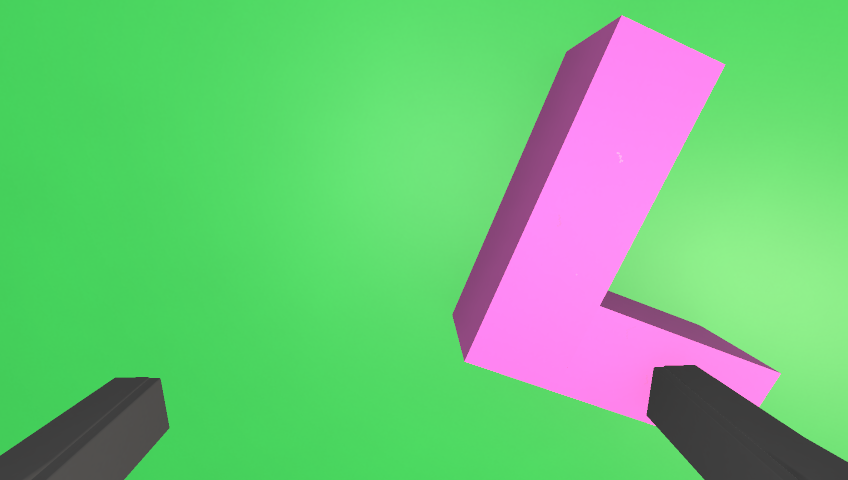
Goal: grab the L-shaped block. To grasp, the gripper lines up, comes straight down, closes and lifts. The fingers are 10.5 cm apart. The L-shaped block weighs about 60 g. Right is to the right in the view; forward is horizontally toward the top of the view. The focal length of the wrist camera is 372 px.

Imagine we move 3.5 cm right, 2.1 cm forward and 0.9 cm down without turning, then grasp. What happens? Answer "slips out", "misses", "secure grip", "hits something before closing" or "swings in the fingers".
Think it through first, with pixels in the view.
Open fingertips: (335, 289) and (780, 283)
Their height above the table: 1.7 cm
Way in: clear.
The fingers overlap it by 0.8 cm from their tips.
Width at the pads: 2.8 cm
Once gripped, the pads press on it about 20° from head-on.
Weight: about 60 g
Center of mass: (592, 272), 1.2 cm horizontally from the middle of where it's gripped
The pads can hold that.
Answer: secure grip
